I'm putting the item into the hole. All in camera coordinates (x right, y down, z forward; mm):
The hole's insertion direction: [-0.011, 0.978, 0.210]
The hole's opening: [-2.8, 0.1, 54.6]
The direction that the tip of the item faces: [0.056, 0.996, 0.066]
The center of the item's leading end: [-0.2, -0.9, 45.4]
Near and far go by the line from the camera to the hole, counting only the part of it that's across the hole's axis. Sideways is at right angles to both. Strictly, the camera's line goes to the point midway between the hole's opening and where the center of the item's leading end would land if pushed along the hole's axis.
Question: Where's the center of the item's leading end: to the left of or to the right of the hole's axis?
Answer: Right

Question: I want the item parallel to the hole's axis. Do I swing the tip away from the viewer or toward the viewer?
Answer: Away

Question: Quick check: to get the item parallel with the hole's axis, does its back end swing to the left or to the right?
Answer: Right

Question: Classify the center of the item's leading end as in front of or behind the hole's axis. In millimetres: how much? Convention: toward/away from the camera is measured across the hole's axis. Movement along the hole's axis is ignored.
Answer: In front, 9 mm
